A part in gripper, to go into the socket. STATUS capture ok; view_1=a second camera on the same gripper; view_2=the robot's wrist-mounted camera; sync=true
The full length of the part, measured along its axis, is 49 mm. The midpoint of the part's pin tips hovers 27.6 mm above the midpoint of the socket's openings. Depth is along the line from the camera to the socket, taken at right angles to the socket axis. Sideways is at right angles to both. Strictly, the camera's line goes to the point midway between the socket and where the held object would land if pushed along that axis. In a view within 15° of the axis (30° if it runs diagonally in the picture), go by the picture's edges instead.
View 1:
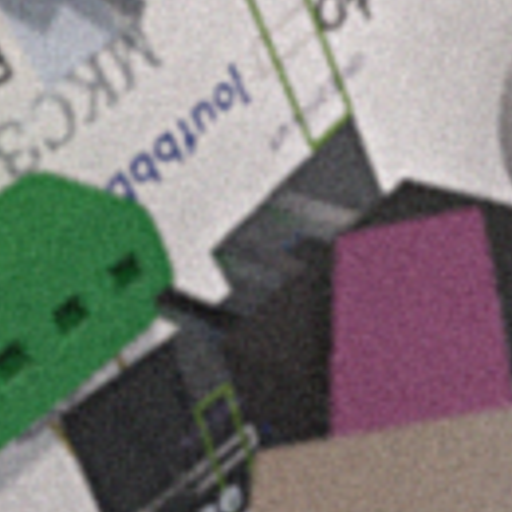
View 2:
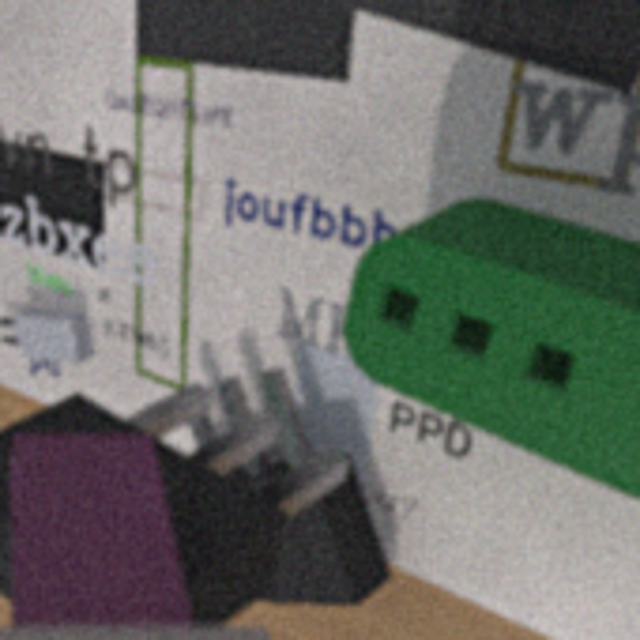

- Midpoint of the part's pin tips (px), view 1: (223, 252)
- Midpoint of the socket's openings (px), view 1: (73, 316)
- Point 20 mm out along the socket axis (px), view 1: (148, 353)
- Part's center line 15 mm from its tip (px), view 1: (295, 278)
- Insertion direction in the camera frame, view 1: [-0.73, -0.23, 0.64]
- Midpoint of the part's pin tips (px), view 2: (266, 427)
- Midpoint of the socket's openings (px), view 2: (469, 335)
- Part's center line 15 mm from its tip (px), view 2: (201, 466)
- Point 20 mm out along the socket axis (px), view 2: (395, 381)
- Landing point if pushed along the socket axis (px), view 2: (371, 366)
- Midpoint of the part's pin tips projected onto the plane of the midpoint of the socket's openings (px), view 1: (112, 211)

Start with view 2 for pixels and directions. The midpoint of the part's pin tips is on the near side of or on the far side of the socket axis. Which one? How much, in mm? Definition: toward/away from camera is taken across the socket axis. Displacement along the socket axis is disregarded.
18 mm to the far side

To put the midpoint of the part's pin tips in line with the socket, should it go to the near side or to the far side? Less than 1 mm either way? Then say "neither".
Near side

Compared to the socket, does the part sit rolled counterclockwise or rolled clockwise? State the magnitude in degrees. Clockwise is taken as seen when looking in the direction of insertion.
0 degrees

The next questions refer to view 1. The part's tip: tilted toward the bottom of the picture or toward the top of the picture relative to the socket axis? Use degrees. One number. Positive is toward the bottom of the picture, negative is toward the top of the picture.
0
